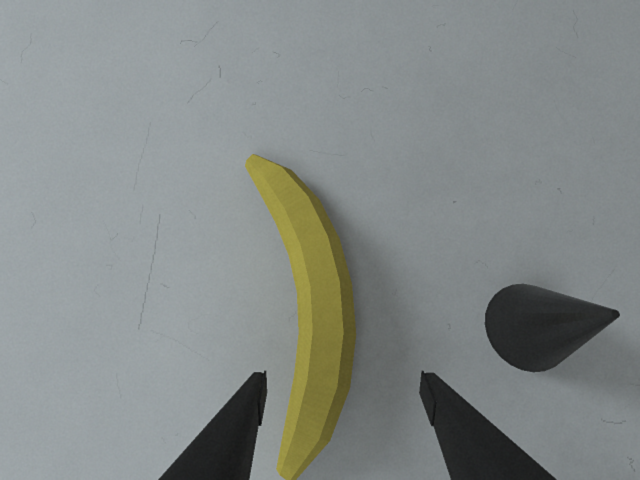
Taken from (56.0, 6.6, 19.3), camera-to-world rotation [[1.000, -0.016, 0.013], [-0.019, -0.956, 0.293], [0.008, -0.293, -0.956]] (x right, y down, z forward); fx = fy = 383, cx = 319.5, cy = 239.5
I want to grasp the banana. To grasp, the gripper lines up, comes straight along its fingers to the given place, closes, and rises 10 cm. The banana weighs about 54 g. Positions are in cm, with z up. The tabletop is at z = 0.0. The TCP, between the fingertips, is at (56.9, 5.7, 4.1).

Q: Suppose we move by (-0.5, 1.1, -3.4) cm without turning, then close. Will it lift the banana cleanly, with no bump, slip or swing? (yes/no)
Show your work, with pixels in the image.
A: Open fingertips: (265, 351) and (387, 352)
Their height above the table: 0.7 cm
Way in: clear.
The fingers overlap it by 2.1 cm from their tips.
Width at the pads: 2.6 cm
Once gripped, the pads press on it about 5° from head-on.
Weight: about 54 g
Center of mass: (310, 290)
The pads can hold that.
Answer: yes

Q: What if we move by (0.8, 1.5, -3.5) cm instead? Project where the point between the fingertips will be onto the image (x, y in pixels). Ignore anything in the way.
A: (354, 342)

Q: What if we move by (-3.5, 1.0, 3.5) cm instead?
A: (230, 355)

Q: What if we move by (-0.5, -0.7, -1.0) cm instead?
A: (330, 399)

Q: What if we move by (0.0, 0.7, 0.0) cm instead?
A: (342, 362)

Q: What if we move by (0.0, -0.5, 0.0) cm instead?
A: (343, 395)

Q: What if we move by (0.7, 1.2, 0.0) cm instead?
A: (359, 347)

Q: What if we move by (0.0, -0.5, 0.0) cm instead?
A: (344, 395)

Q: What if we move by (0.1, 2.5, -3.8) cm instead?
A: (338, 321)
